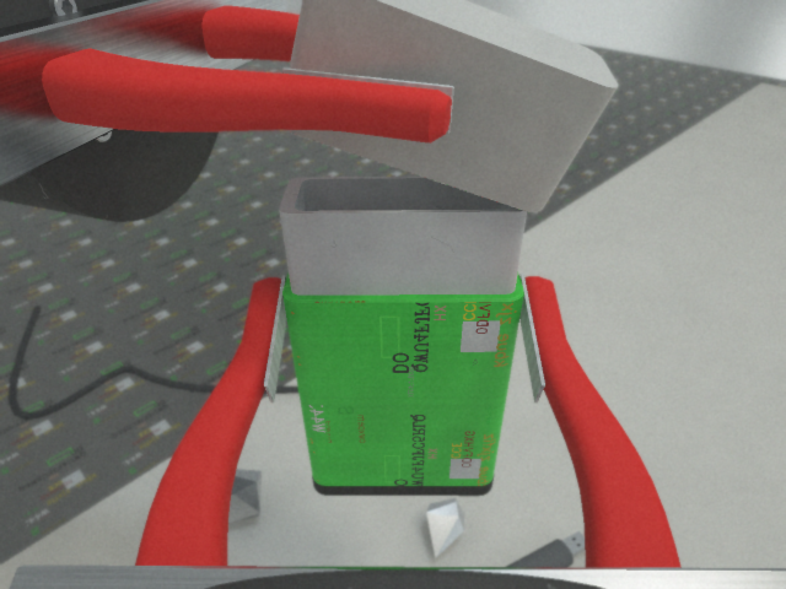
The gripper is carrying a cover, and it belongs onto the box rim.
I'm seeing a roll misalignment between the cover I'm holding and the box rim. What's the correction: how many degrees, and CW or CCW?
3° CCW
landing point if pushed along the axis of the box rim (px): [416, 192]
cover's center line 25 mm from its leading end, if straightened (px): [419, 18]
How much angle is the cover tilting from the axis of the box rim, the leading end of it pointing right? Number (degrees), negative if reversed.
-19
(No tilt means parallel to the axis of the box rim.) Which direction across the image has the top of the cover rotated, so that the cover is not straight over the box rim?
Right
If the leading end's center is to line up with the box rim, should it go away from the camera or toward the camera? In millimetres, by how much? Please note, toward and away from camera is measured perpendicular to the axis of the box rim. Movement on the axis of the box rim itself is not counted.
toward, 0.5 mm
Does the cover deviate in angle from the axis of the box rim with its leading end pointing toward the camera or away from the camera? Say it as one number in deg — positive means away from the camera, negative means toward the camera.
6
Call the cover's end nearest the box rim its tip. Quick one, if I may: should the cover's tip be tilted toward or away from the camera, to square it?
Toward
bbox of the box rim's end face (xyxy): [277, 175, 530, 213]
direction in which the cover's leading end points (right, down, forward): [-0.31, 0.69, 0.65]
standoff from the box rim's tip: 9.7 mm
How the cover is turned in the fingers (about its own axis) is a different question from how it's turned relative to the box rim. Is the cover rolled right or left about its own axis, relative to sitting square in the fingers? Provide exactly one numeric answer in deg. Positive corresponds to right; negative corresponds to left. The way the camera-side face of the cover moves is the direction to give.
13
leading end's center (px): [417, 149]
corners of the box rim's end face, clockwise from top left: [290, 177], [515, 175], [530, 211], [277, 213]
